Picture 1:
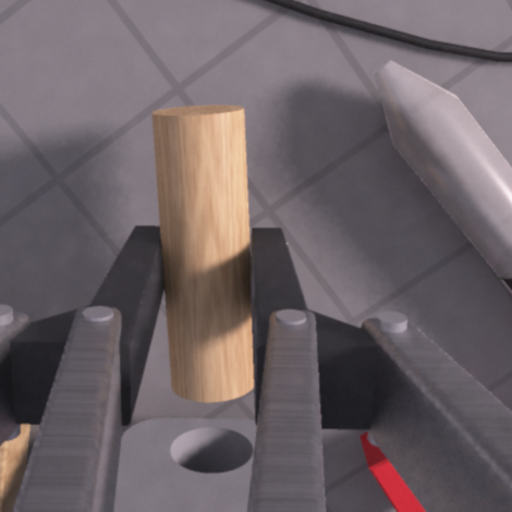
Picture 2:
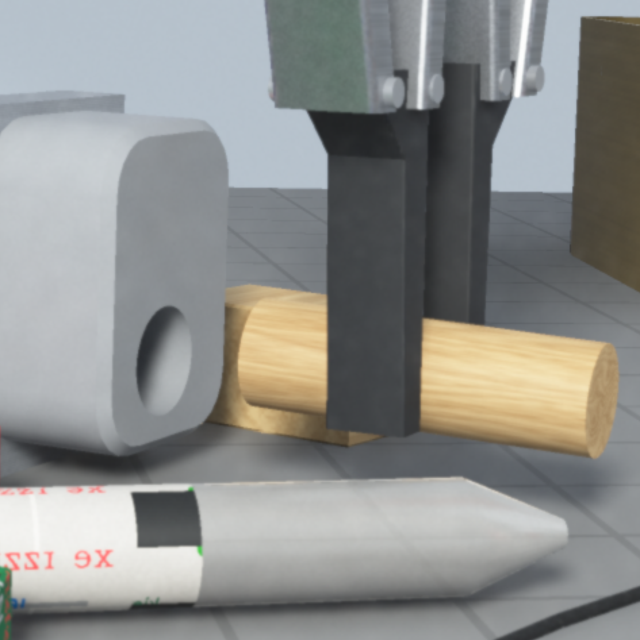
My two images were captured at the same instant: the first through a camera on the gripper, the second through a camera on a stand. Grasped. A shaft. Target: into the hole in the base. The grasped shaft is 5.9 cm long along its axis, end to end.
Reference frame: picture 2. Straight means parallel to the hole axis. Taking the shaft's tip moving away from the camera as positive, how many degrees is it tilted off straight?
-4°
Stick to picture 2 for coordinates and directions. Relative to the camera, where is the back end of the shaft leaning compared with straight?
Away from the camera
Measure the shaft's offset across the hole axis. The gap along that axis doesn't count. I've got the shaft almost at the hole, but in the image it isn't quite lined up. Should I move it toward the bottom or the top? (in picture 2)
bottom
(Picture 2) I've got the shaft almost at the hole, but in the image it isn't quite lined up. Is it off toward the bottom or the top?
top
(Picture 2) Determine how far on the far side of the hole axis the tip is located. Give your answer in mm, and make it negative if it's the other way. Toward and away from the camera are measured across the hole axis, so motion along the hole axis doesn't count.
-1
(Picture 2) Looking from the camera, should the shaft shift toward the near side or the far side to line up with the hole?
Far side
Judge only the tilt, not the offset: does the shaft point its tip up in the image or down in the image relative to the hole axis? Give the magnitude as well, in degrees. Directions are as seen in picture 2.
Up, 1 deg
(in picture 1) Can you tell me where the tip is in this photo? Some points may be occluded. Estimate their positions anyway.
(213, 382)
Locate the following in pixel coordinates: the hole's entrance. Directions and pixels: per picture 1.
(211, 449)
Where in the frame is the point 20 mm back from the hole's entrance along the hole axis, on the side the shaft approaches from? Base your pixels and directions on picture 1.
(212, 369)
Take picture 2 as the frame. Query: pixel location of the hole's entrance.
(164, 360)
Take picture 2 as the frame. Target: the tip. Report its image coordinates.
(261, 351)
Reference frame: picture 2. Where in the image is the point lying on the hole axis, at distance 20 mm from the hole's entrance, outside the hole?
(268, 373)
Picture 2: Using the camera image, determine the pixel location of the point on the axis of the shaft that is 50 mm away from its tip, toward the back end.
(546, 392)
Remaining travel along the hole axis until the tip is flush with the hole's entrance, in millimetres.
19 mm
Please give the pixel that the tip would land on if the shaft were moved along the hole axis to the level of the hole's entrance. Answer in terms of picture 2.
(163, 340)
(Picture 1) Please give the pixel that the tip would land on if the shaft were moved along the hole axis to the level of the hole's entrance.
(212, 458)
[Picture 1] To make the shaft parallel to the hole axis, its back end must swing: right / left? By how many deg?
Right, 4 deg
